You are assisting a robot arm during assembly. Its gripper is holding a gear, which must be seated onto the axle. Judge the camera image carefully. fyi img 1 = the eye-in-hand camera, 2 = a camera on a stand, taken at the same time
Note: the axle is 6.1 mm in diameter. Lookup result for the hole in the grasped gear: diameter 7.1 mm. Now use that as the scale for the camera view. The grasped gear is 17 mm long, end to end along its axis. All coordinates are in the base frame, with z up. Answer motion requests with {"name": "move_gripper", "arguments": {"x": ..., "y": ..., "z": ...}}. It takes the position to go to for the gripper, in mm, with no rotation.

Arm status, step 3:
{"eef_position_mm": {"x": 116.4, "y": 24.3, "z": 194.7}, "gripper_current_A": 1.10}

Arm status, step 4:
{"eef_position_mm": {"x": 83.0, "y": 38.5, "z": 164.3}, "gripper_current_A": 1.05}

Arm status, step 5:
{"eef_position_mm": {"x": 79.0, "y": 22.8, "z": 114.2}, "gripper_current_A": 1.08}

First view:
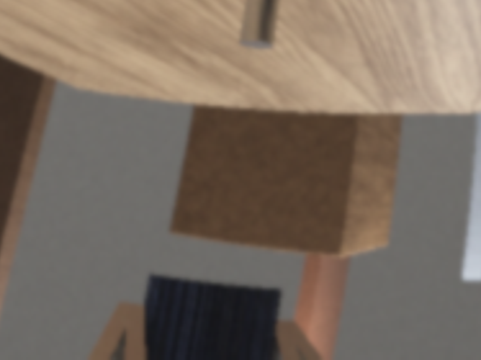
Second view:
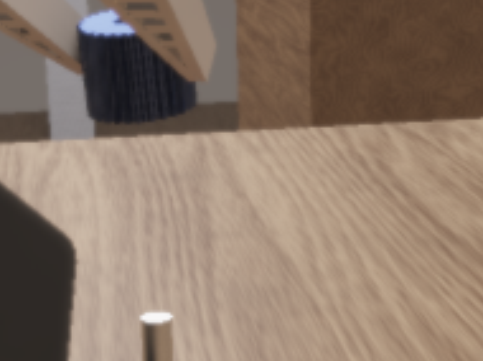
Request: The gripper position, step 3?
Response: {"x": 116.4, "y": 24.3, "z": 194.7}
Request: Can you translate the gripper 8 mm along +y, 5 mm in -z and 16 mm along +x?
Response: {"name": "move_gripper", "arguments": {"x": 95.0, "y": 30.8, "z": 109.2}}
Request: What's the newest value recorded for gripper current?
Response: 1.08 A
